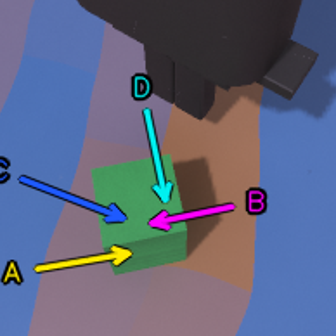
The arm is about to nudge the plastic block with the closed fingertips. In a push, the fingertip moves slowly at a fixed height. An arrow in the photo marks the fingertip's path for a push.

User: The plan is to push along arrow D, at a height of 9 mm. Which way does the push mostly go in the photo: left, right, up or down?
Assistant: down

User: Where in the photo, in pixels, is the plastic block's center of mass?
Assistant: (141, 217)

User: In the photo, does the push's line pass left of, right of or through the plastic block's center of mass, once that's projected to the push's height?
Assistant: Right of it

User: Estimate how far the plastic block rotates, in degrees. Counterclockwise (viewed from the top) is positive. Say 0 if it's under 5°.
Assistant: -36
